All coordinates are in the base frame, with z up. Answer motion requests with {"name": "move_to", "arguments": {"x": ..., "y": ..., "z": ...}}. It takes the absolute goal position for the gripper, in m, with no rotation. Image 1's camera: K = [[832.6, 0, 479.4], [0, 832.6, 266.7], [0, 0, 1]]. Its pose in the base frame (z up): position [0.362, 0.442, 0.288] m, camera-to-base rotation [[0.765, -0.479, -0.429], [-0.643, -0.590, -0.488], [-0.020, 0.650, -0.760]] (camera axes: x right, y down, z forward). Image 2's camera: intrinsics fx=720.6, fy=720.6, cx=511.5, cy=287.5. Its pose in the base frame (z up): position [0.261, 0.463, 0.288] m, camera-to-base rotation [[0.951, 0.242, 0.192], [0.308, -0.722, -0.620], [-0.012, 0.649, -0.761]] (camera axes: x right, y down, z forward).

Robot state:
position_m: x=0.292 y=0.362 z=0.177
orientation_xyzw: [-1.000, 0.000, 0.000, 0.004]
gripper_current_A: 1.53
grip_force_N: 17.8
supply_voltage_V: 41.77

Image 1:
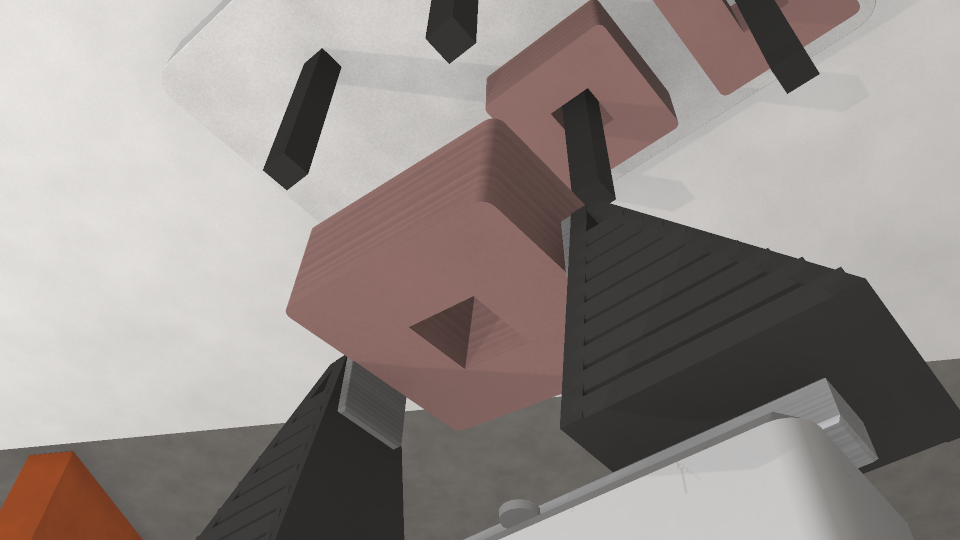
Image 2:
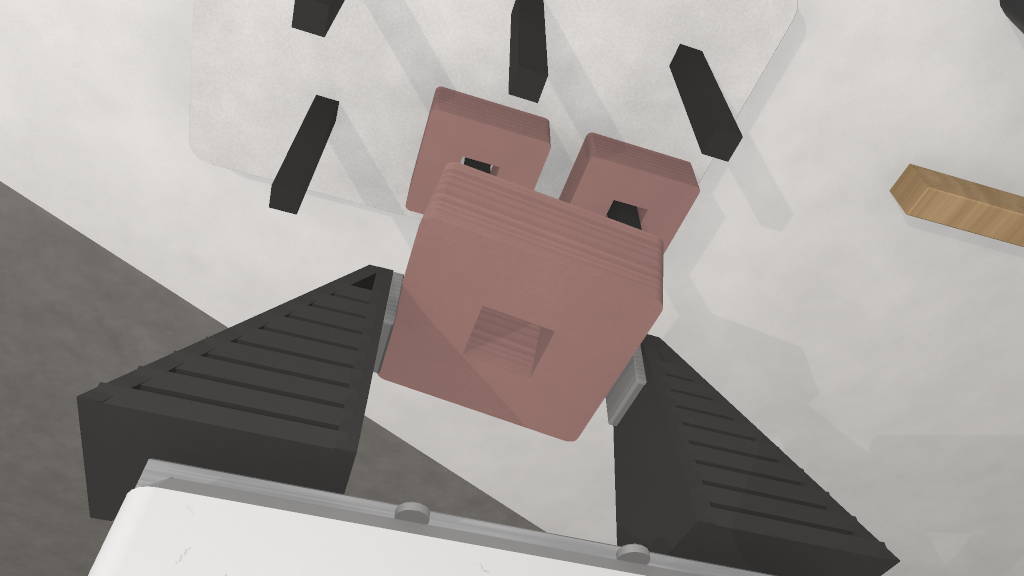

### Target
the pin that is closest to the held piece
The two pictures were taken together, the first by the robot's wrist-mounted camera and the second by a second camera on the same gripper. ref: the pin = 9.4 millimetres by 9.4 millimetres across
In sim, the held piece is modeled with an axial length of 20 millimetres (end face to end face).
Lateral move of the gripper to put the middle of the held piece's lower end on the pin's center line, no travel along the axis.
{"name": "move_to", "arguments": {"x": 0.290, "y": 0.374, "z": 0.177}}
